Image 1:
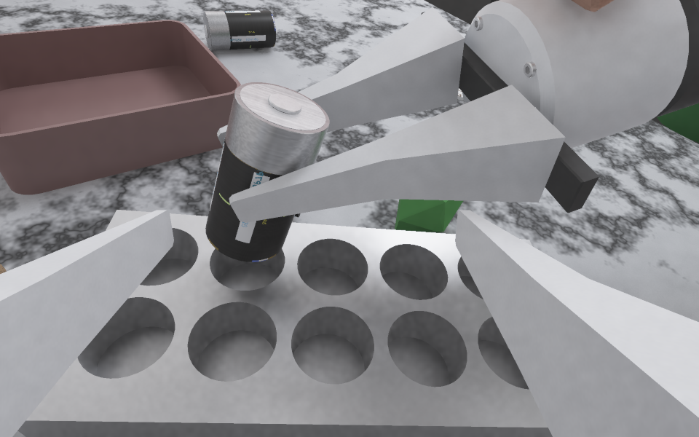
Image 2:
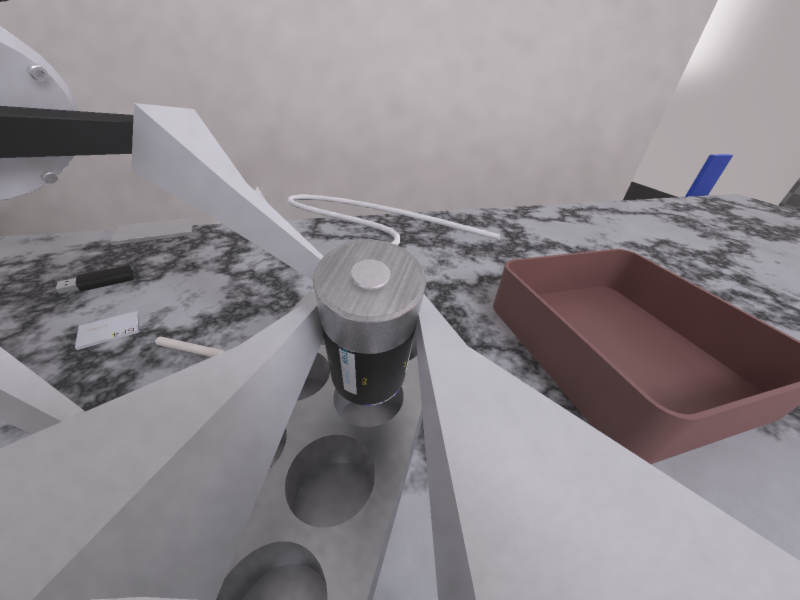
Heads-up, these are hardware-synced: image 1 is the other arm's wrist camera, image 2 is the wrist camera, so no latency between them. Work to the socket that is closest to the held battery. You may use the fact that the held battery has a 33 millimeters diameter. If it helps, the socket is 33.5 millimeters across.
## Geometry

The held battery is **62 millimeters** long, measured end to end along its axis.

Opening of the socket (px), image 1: [248, 260]
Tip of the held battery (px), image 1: [245, 233]
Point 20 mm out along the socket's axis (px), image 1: [246, 230]
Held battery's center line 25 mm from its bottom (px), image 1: [259, 188]
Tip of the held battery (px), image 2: [368, 369]
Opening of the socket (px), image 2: [368, 394]
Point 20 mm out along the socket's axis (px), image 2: [368, 366]
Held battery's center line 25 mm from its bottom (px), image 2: [369, 339]
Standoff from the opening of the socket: 18 mm
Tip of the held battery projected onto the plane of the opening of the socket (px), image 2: [368, 394]
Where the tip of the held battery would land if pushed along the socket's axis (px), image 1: [247, 260]
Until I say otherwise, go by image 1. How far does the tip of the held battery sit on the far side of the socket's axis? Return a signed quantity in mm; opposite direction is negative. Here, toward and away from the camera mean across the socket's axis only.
0
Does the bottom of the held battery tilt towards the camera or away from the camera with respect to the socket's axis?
Towards
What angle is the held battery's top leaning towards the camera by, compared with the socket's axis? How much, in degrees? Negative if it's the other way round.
-4
